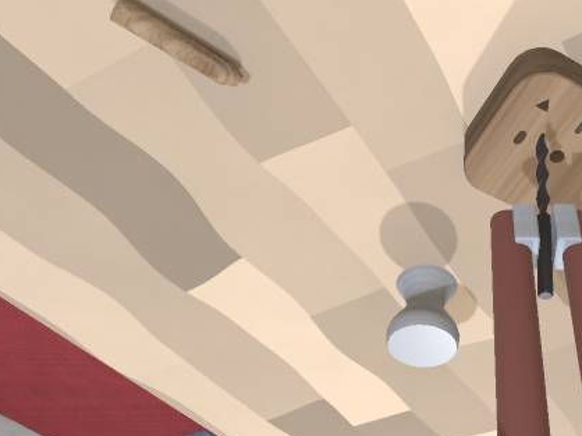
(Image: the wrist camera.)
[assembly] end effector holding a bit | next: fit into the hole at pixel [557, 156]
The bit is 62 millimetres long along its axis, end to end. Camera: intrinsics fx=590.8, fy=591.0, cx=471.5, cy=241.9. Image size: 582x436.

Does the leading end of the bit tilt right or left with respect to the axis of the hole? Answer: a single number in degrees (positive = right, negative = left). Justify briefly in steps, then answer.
Leading end at (541, 137)
50 mm back along its center line: (544, 259)
If it were straight, that would be at (558, 240)
The difference has a component of 16.8 px left
At about 3.69 px/mm, that's 16.8 / 3.69 = 4.6 mm
Its tail end leans asin(4.6 / 50) = 5° that way, so its leading end points right
Answer: 5
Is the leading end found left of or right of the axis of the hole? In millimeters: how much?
left, 4.0 mm
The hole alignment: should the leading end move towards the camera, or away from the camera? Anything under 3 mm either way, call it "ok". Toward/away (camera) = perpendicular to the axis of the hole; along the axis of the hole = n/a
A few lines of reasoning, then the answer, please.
Leading end at (541, 137), hole at (557, 156)
Gap along the axis ≈ 14.4 mm
Pushed straight in, it lands at (538, 115)
Its miss has a component of 44.5 px towards the camera
Scale that way ≈ 2.36 px/mm
Offset = 44.5 / 2.36 = 18.9 mm
Answer: away
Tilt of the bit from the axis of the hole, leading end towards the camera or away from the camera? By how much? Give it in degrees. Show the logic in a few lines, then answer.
If it were straight, the bit would be seen about 33° from end-on
It's seen about 42° from end-on
Its tail end leans 42 - 33 = 9° away from the camera, so its leading end points towards the camera
Answer: towards, 9 degrees
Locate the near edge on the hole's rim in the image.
(556, 150)
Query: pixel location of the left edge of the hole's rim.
(549, 158)
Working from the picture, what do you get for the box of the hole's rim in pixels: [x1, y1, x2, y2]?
[549, 150, 564, 162]
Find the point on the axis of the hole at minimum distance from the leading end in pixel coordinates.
(561, 180)
